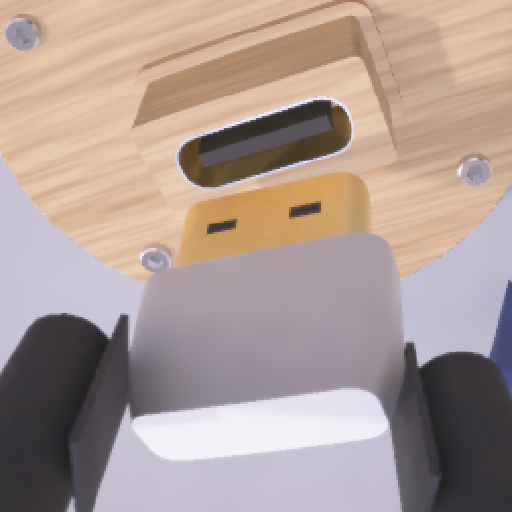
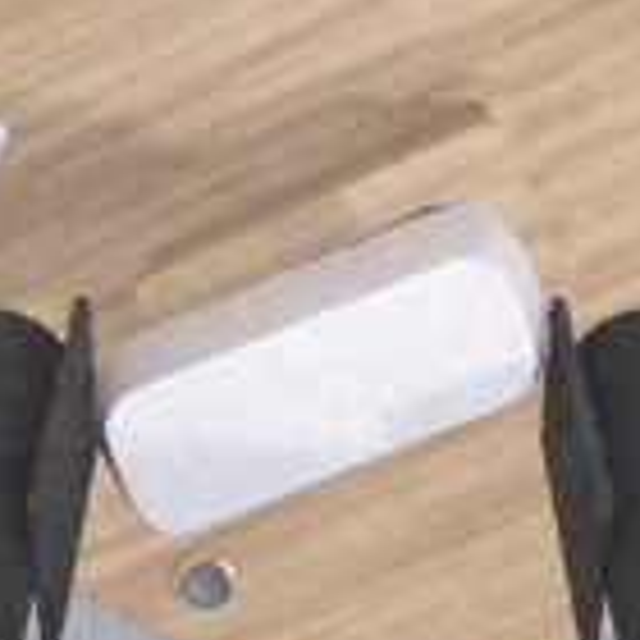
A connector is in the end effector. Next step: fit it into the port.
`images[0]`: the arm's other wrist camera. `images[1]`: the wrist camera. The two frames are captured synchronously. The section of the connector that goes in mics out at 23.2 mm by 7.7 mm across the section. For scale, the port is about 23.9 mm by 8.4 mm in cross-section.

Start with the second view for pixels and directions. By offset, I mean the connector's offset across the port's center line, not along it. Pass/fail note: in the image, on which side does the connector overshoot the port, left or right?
Left
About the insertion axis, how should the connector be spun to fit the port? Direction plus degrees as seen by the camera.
CCW 3°
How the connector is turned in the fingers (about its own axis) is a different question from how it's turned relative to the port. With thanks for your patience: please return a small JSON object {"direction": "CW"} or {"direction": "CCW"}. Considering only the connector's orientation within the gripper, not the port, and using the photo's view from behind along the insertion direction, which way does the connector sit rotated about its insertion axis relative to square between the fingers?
{"direction": "CCW"}
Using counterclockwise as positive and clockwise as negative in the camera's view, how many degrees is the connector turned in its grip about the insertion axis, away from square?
+23°
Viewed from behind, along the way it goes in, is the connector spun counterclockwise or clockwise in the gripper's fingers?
counterclockwise
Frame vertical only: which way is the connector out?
Toward the top
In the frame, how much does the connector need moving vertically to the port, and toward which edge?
1.8 mm, toward the bottom edge
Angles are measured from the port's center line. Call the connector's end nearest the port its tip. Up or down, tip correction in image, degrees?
Up 5°
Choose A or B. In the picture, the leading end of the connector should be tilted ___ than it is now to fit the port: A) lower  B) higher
B
